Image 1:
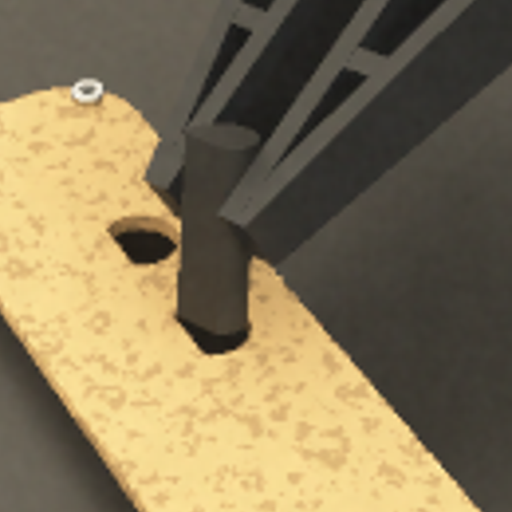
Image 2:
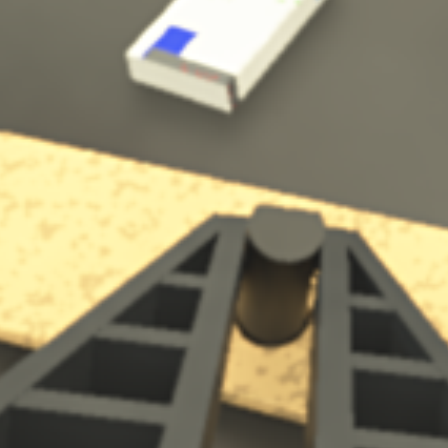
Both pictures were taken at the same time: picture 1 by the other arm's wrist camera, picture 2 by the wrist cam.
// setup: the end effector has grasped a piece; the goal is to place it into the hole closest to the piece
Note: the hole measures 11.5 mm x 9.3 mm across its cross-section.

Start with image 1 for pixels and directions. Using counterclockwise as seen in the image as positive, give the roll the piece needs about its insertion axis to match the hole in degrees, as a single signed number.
-14
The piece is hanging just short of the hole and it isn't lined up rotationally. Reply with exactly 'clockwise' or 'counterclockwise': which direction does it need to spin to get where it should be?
clockwise
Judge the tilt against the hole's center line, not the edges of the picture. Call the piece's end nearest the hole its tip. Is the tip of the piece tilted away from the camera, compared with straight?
No
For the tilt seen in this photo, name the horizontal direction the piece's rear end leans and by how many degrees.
Right, 2°
